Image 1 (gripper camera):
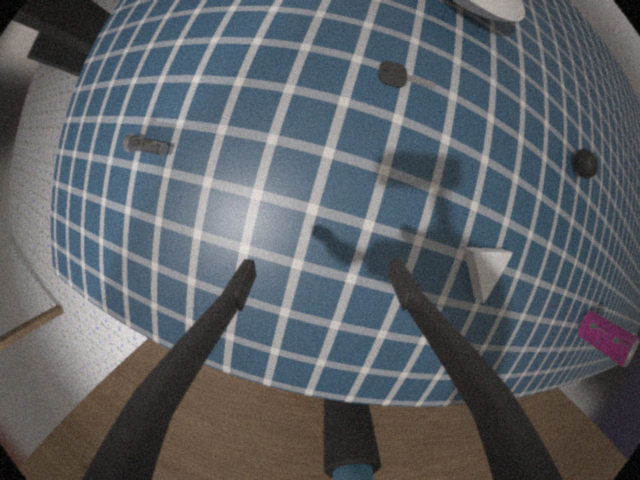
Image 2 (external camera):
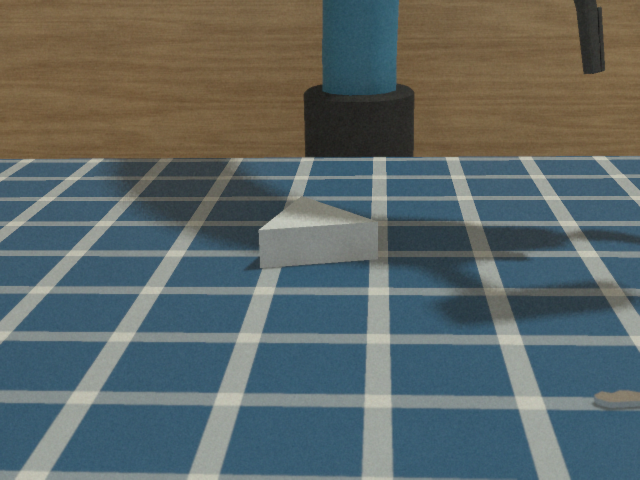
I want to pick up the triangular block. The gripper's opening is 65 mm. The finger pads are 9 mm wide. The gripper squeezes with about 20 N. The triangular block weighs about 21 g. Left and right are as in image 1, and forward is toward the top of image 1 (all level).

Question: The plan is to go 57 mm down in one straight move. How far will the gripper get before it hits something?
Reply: All the way
